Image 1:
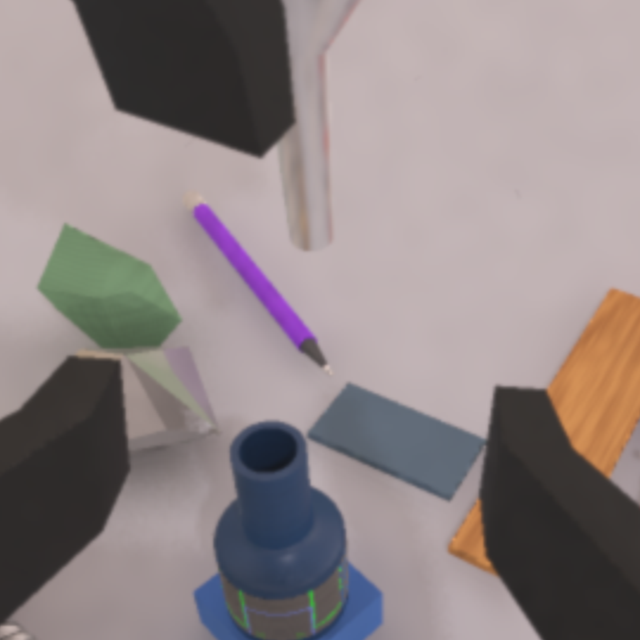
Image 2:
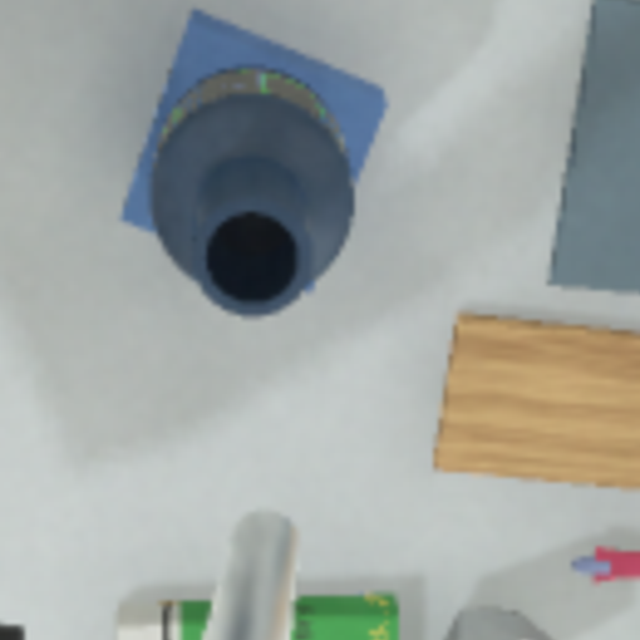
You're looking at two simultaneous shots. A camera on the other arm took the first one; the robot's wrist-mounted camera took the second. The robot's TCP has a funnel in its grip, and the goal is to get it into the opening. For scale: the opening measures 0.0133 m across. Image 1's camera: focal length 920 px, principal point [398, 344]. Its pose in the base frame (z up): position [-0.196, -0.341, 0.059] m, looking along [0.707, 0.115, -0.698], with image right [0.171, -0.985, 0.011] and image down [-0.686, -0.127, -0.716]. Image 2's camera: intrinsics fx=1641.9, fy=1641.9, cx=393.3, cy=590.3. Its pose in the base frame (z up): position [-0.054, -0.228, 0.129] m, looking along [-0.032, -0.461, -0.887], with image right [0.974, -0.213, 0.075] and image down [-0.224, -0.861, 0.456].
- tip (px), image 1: [311, 236]
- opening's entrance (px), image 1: [268, 449]
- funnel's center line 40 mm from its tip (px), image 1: [293, 26]
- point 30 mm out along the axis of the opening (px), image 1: [255, 355]
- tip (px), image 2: [265, 539]
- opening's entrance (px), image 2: [252, 258]
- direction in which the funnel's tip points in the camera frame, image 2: [0.01, -0.49, 0.87]
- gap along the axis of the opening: 64 mm
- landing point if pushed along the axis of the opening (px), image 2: [262, 353]
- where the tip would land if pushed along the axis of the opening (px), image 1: [327, 466]
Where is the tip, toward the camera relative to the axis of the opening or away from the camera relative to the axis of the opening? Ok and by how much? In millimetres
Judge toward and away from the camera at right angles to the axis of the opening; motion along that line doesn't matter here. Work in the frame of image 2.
away, 14 mm
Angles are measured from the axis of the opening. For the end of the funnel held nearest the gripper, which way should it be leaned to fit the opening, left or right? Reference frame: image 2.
right
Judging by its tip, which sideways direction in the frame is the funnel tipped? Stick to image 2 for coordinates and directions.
Right
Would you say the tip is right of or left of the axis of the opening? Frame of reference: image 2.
right
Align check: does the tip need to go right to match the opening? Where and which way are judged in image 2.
no
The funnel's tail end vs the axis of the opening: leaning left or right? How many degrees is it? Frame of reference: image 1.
left, 1°
